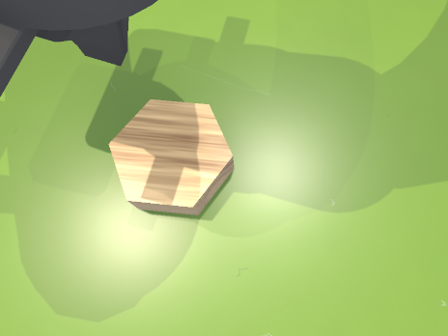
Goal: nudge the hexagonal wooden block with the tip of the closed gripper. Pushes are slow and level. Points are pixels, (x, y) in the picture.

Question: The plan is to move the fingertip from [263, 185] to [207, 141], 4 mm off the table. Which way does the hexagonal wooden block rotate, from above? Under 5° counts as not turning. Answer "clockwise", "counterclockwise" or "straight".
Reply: counterclockwise
